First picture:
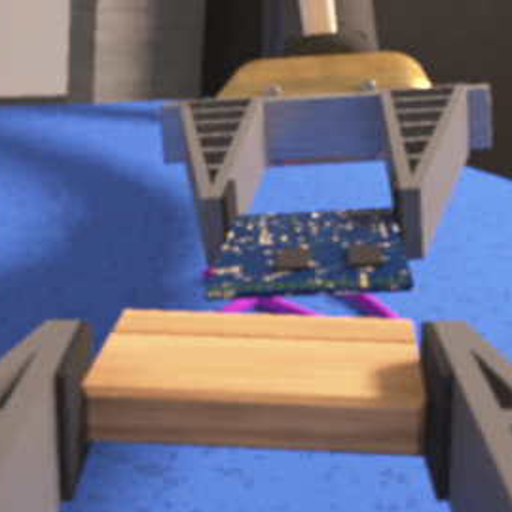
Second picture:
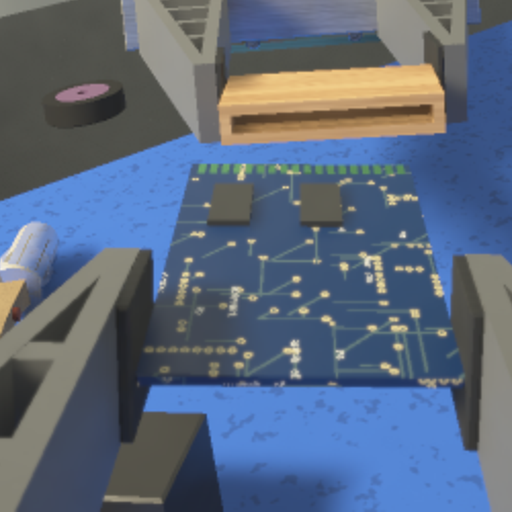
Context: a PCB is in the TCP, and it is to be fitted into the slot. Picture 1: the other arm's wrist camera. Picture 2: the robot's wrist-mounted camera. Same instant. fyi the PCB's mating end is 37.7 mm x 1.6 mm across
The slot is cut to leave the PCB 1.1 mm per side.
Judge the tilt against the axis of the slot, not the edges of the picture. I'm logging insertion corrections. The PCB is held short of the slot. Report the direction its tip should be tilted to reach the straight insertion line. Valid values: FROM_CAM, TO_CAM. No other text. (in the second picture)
FROM_CAM
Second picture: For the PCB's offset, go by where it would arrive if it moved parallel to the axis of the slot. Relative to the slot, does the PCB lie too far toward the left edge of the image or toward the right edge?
It lies too far toward the left edge.
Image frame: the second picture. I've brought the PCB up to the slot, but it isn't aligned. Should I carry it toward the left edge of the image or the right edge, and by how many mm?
The right edge, 5.6 mm
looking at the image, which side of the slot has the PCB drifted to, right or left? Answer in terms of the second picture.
left
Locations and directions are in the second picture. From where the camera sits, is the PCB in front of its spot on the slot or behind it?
behind
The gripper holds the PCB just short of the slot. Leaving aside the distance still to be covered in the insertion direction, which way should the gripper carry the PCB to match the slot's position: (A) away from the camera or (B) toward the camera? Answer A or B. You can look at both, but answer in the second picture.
B
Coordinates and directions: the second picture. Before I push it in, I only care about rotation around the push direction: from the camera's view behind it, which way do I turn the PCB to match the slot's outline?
Counterclockwise
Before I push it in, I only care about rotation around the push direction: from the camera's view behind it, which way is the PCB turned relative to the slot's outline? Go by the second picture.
Clockwise
